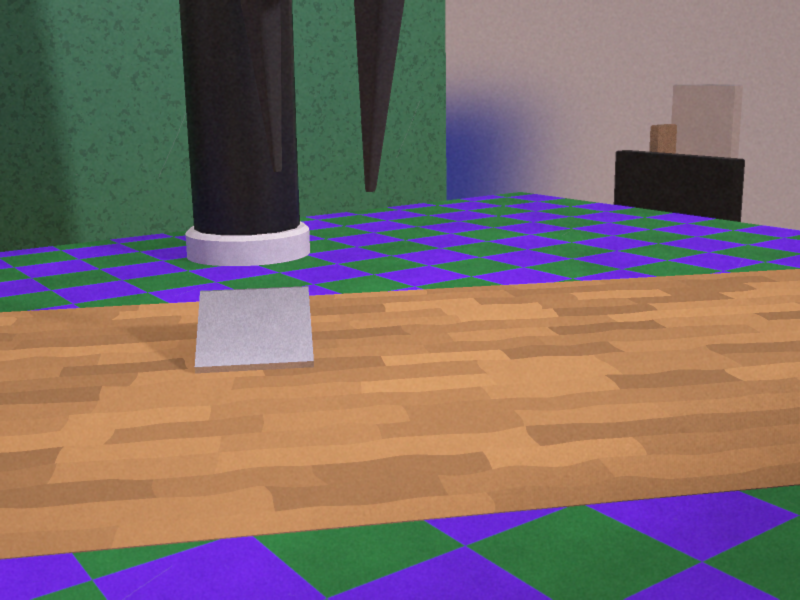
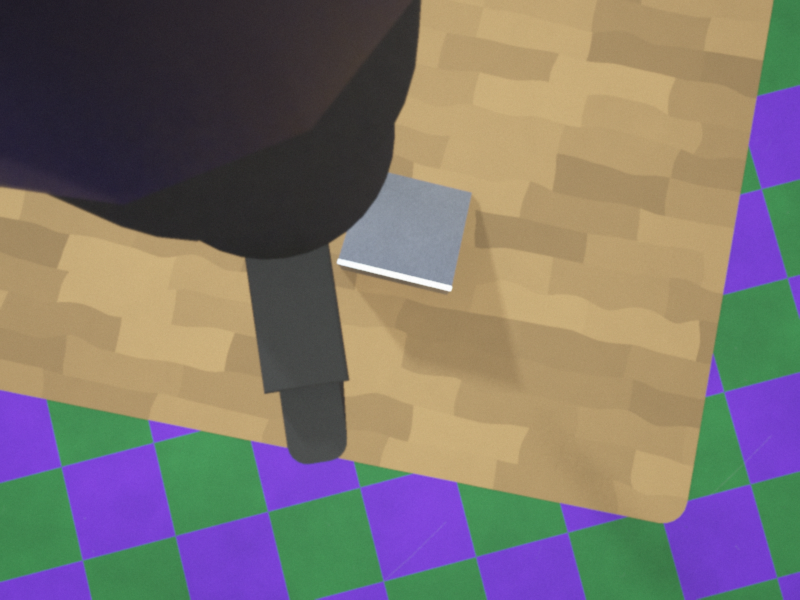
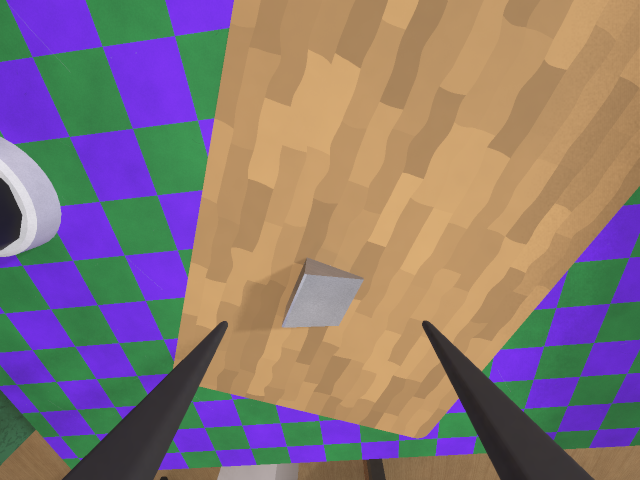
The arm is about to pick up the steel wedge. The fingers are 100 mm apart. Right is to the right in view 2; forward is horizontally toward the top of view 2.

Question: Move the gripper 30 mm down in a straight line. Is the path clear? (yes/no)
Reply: yes
